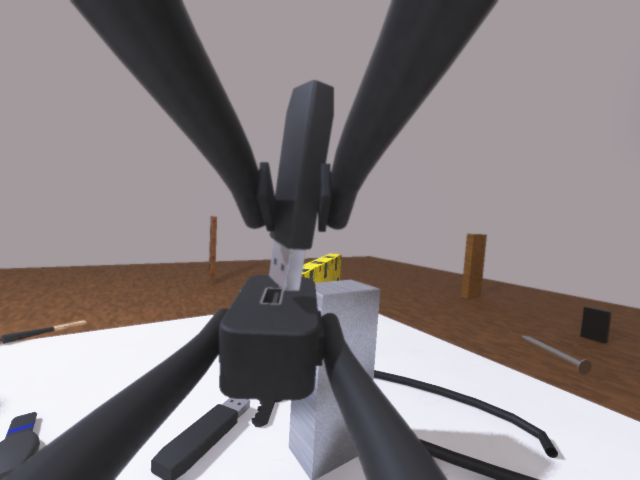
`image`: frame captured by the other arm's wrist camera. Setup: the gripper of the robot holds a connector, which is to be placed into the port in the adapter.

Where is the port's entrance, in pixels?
[272, 295]
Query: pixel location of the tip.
[283, 283]
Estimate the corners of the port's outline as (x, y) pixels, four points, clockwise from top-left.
[267, 288], [282, 289], [278, 303], [261, 303]
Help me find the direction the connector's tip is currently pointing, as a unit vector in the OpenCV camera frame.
[-0.17, 0.97, 0.19]
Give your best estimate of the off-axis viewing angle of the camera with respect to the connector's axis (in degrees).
70
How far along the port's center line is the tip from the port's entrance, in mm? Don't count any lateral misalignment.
5.4 mm
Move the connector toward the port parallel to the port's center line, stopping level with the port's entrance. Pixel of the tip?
[282, 301]
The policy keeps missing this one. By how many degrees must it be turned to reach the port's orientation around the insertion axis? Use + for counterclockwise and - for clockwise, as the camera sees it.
-28°
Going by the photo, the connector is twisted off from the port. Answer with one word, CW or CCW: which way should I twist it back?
CW
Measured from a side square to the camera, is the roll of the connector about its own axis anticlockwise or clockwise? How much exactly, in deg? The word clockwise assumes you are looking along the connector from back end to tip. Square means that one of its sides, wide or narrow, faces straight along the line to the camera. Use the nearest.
27° anticlockwise
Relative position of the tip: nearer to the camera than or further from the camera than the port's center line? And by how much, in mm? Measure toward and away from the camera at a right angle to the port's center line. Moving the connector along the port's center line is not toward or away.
4.2 mm nearer
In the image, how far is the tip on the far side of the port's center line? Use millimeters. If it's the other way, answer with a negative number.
-4.2
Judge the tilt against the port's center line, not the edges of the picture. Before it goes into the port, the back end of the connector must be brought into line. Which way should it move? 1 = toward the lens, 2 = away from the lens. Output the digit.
2
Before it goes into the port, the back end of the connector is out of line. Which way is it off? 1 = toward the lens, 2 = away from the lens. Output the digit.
1
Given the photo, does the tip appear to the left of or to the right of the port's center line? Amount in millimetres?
2.9 mm right
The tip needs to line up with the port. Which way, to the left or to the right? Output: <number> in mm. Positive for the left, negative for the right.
2.9
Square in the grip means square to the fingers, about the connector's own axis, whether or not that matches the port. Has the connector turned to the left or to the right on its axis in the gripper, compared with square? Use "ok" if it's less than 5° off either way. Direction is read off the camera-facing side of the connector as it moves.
right
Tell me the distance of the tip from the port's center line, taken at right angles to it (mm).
5.2
